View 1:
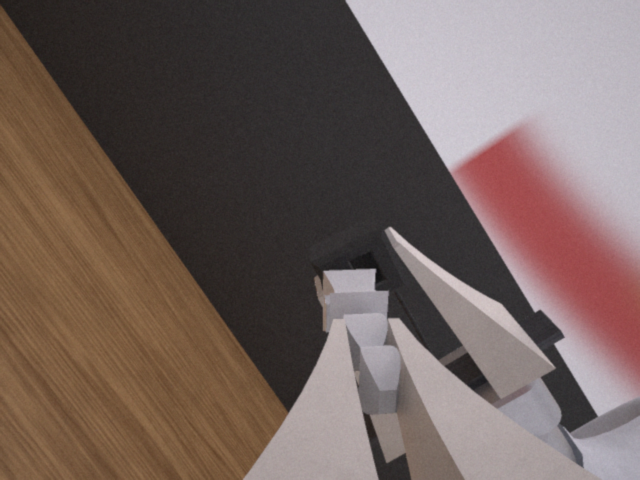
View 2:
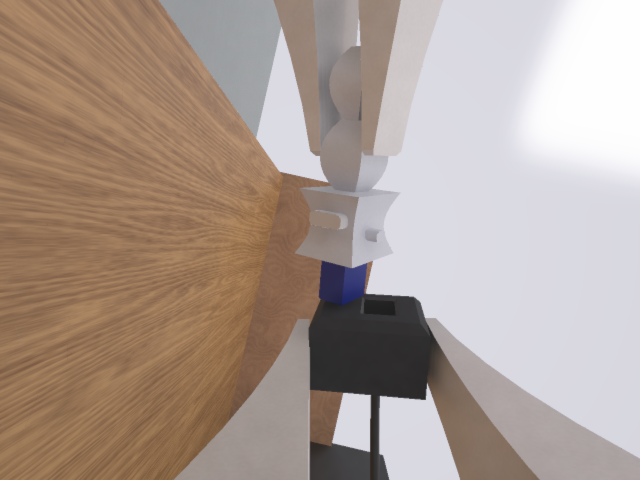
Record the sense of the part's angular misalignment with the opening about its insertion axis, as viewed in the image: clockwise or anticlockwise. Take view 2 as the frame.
clockwise
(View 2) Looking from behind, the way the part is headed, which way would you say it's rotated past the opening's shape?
Clockwise.
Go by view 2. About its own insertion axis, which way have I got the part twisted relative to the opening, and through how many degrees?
Clockwise, through 27 degrees.
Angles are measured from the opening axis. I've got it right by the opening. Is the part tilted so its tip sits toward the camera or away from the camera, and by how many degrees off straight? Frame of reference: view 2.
Tip away from the camera, 2°
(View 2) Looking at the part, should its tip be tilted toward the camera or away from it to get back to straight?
toward
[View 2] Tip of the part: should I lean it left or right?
Right.
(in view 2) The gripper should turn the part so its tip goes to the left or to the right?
So the tip goes to the right.
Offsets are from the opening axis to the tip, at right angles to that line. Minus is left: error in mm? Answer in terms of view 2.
-10 mm
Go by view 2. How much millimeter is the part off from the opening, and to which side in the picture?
10 mm to the left
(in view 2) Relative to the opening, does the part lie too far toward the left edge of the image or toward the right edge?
It lies too far toward the left edge.
